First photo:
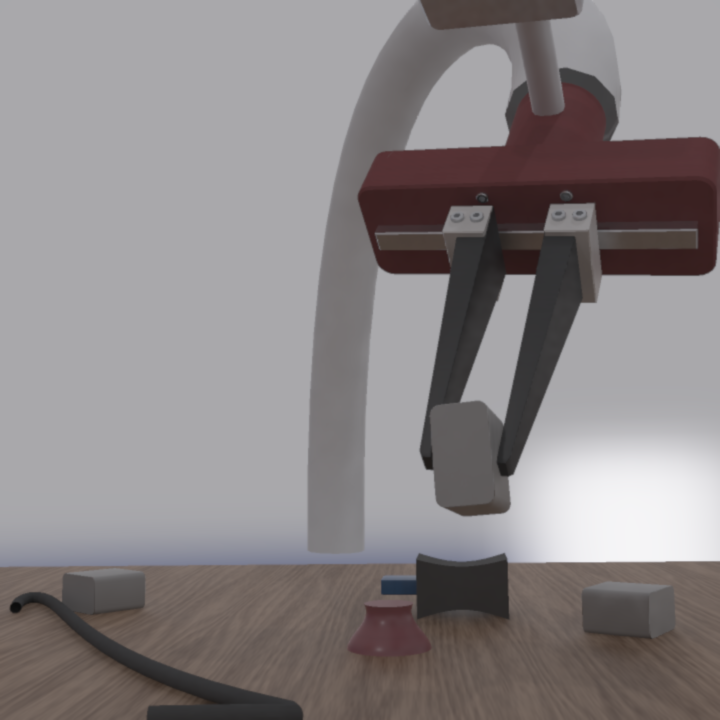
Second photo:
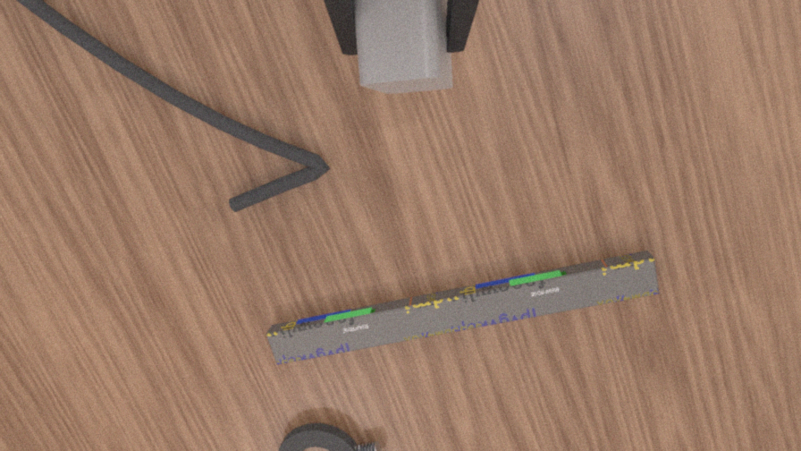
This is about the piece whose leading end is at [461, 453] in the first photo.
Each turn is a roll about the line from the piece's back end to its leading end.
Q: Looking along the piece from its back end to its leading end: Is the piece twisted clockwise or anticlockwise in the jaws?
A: Clockwise
